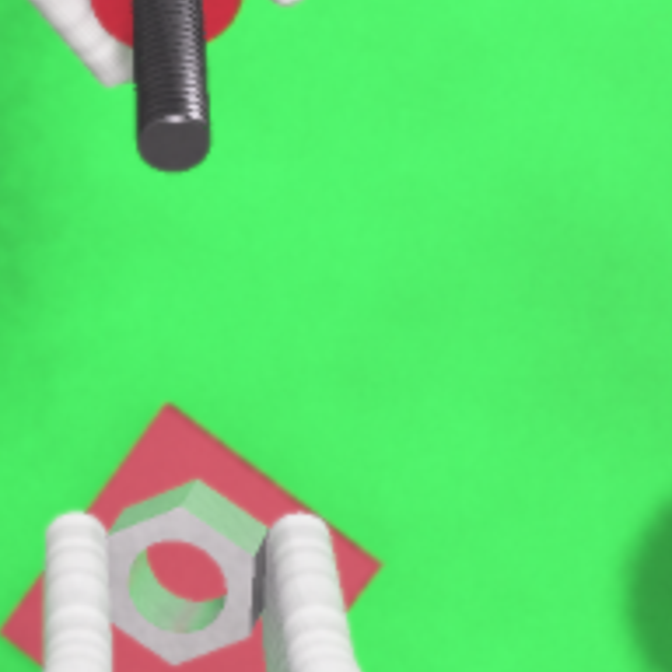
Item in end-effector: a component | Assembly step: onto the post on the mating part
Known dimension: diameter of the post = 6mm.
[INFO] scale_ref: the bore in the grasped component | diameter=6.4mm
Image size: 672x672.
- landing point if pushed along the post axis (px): (174, 114)

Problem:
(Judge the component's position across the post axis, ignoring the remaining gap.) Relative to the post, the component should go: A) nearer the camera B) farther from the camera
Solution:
B
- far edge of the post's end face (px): (175, 174)
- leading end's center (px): (194, 556)

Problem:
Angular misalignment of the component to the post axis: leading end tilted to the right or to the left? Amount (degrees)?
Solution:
14° right

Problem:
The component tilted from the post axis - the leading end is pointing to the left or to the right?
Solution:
right
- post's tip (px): (173, 146)
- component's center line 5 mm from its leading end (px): (177, 586)

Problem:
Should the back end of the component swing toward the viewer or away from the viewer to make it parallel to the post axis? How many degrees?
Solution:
28° away
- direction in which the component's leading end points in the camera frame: [0.27, -0.35, 0.90]

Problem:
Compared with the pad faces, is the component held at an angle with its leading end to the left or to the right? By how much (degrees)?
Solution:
16° right
